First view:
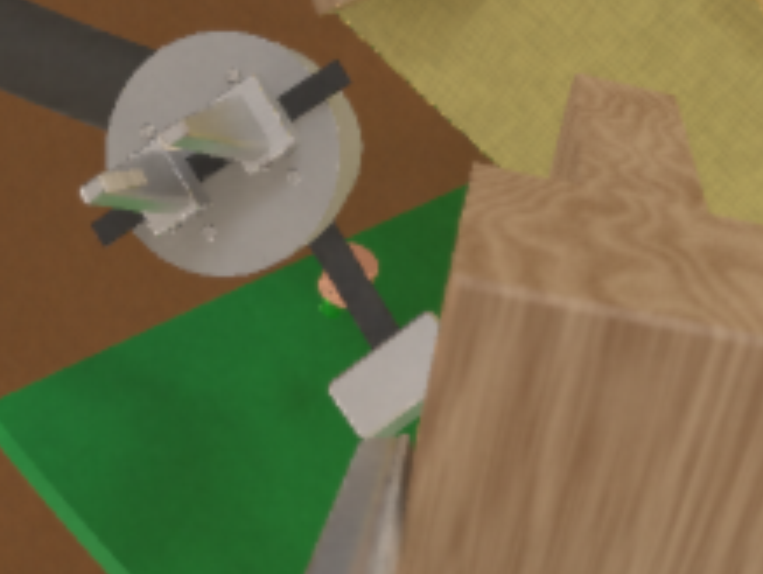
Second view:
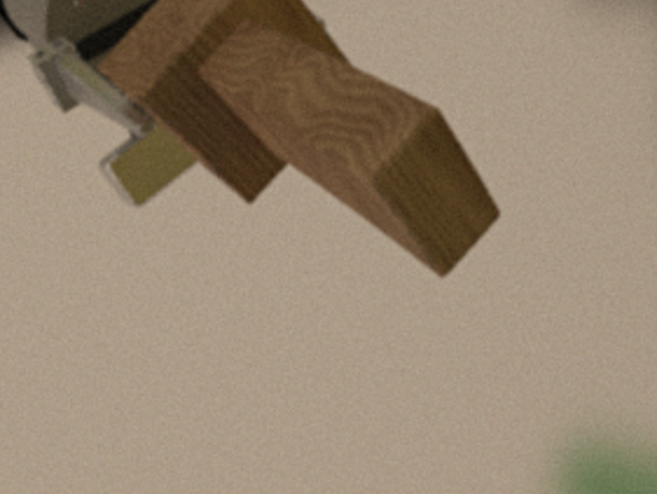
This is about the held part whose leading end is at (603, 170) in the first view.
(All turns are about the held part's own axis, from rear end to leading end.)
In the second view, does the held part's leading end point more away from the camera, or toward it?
toward

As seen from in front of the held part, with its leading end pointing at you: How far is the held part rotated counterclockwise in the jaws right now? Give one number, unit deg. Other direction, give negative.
19
